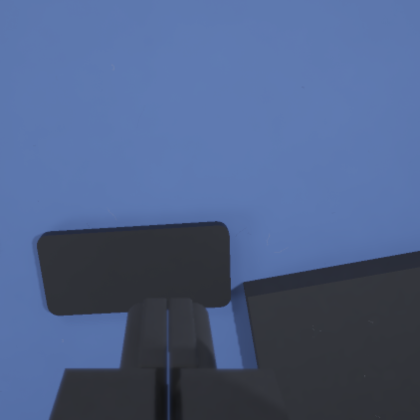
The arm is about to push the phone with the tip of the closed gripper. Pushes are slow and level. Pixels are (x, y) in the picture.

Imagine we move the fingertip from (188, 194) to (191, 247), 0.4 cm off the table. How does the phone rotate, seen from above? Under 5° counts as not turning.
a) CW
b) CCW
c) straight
a
